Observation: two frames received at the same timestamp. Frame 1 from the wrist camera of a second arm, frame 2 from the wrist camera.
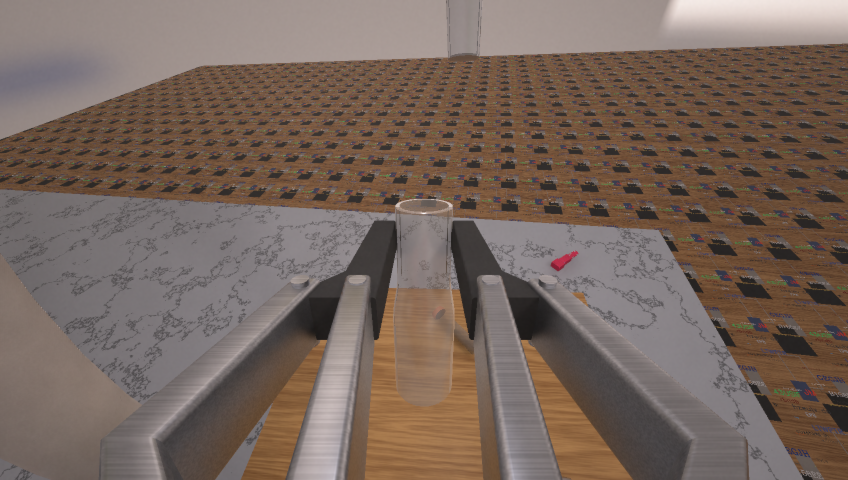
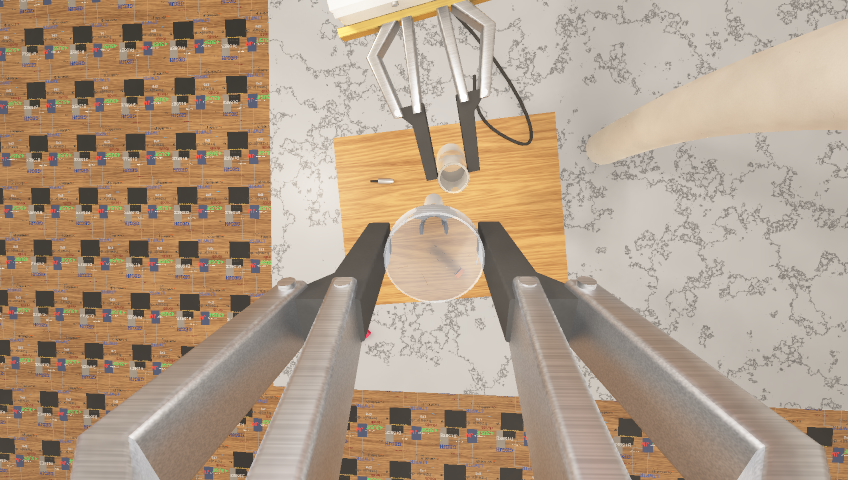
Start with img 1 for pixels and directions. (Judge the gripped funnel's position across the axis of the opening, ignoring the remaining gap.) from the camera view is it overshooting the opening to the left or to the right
to the right

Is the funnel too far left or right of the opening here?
right
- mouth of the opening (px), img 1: [424, 205]
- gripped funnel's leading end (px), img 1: [463, 58]
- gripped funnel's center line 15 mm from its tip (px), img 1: [464, 8]
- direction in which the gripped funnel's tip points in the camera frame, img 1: [0.03, 0.93, 0.37]
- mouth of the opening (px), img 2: [453, 178]
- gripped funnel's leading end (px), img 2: [433, 202]
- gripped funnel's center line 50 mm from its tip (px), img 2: [433, 232]
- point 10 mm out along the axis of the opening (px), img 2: [453, 181]
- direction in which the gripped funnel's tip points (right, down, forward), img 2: [0.03, -0.40, 0.92]
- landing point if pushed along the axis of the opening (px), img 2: [435, 181]
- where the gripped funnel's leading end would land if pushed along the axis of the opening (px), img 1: [457, 205]
